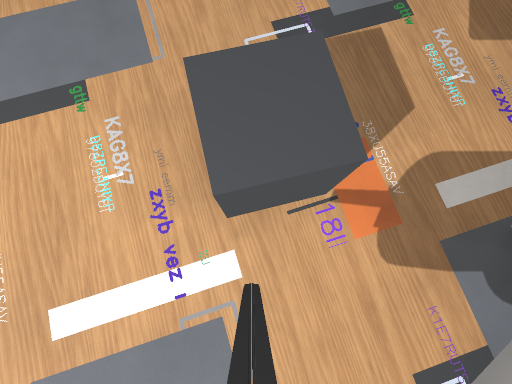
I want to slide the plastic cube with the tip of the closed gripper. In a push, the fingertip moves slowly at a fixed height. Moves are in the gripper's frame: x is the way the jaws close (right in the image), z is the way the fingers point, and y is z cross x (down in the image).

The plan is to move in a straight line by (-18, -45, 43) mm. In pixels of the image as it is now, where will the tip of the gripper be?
(209, 135)

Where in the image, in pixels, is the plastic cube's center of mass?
(267, 138)

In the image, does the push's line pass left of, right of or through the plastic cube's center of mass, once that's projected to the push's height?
Left of it

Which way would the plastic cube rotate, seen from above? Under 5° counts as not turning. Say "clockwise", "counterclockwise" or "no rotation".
clockwise

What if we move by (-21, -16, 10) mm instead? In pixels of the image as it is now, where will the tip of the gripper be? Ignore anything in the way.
(196, 237)

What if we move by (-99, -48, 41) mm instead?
(10, 129)

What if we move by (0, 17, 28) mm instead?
(251, 264)

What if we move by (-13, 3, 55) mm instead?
(228, 211)

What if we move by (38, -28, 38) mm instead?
(336, 176)

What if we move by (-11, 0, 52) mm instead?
(230, 210)

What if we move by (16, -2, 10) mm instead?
(291, 264)
